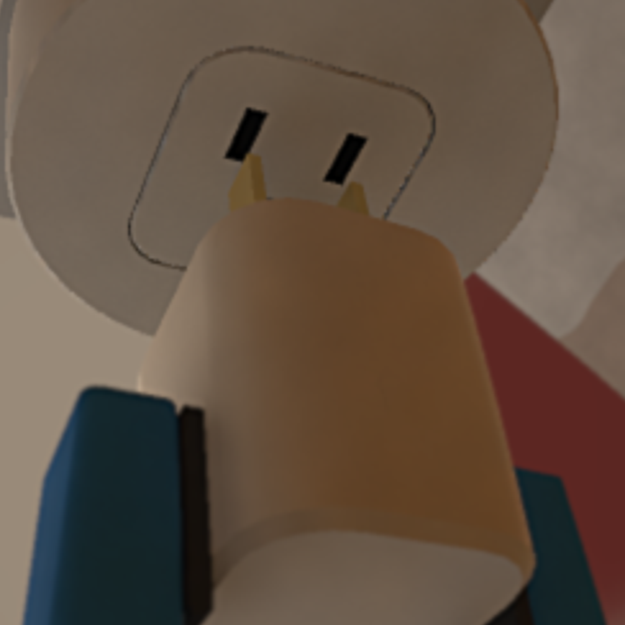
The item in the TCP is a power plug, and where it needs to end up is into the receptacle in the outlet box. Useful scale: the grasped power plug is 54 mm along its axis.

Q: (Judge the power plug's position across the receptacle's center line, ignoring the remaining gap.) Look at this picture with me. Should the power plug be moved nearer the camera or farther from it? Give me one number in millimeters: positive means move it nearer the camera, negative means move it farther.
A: +2.9 mm

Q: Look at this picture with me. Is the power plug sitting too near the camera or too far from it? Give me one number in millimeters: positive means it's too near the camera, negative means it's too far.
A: -2.9 mm

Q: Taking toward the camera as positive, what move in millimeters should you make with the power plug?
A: 2.9 mm

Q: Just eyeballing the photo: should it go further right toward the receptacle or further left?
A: It should go further right.

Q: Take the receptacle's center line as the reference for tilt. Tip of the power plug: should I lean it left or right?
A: Left.
